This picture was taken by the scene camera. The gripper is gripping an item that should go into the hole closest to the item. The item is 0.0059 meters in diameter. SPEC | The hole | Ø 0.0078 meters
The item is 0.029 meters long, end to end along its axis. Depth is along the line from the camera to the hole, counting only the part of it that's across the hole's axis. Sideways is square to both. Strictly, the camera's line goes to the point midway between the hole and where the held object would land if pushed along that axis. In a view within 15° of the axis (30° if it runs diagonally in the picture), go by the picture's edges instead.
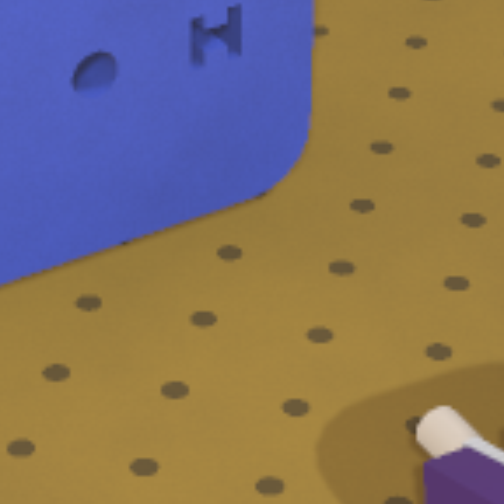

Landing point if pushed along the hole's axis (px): (87, 110)
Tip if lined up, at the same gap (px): (447, 385)
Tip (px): (435, 425)
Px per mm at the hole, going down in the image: 6.8
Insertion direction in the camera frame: [-0.52, -0.46, 0.72]

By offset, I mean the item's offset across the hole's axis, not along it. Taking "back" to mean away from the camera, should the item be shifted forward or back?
forward

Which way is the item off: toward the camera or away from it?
Away from the camera, 3.6 mm.
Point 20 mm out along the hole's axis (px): (164, 136)
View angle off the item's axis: 53°
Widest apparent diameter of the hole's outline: 53 px
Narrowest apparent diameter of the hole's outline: 39 px
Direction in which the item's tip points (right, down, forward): [-0.50, -0.50, 0.71]
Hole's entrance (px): (95, 75)
